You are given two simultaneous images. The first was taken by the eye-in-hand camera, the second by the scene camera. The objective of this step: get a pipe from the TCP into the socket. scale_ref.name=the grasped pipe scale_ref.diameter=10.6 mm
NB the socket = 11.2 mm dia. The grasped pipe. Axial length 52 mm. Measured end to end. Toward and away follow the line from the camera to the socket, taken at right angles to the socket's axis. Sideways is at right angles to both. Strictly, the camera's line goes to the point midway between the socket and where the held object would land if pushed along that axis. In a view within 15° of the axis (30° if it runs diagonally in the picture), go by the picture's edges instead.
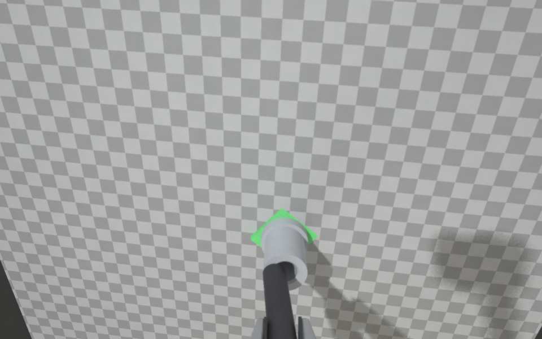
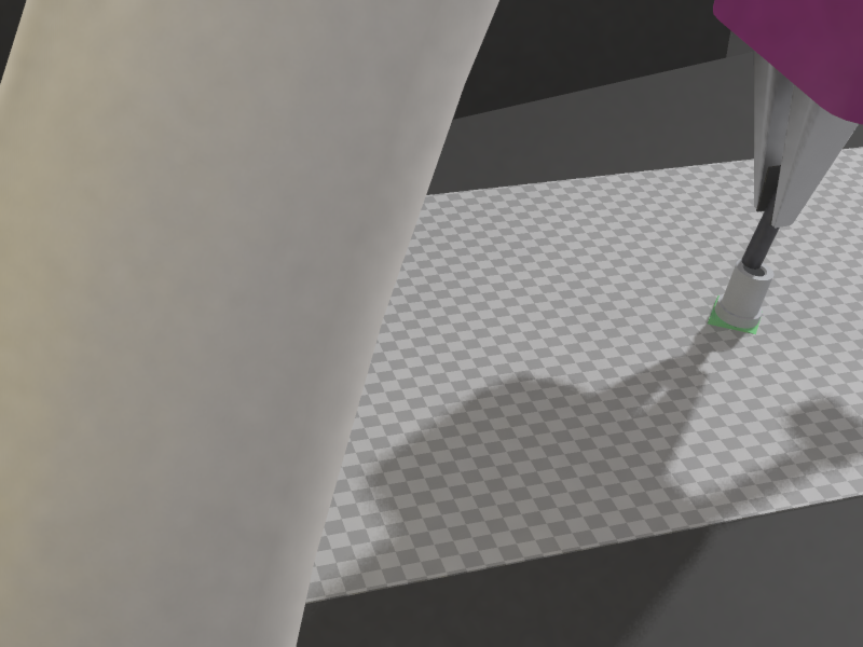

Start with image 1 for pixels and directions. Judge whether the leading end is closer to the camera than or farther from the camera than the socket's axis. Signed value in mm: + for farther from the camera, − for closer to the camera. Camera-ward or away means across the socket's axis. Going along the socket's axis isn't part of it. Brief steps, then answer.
Image 1: leading end at (274, 273), socket at (285, 273)
Image 2: leading end at (751, 262), socket at (755, 269)
Let g be the gap along the axis, d the offset away from image 1's camera, and s the offset to the right in image 1
s ≈ -5.0 mm
In image 1 it looks 0.0 mm out along the axis: 0.6 g + 0.8 d + 0.02 s = 0.0
In image 2 it looks 2.4 mm out along the axis: 0.87 g - 0.33 d - 0.36 s = 2.4
Solving: g = 0.6 mm, d = -0.3 mm
Answer: -0.3
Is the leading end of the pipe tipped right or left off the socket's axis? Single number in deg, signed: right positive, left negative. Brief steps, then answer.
Leading end at (274, 273)
30 mm back along its center line: (280, 322)
If it were straight, that would be at (273, 322)
The difference has a component of 7.0 px right
At about 2.62 px/mm, that's 7.0 / 2.62 = 2.7 mm
Its tail end leans asin(2.7 / 30) = 5° that way, so its leading end points left
Answer: -5
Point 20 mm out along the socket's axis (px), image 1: (286, 303)
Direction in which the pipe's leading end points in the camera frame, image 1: [-0.07, -0.38, 0.92]
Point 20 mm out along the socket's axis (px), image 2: (767, 237)
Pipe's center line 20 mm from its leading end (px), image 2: (765, 233)
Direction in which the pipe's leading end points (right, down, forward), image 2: [-0.21, 0.73, 0.65]
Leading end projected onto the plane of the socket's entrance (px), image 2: (750, 263)
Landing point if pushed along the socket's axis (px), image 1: (274, 272)
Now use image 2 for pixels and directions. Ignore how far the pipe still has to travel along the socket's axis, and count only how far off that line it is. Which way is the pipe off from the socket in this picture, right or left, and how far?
Left, 3.1 mm
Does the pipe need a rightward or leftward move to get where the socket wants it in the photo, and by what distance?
Rightward, 3.1 mm
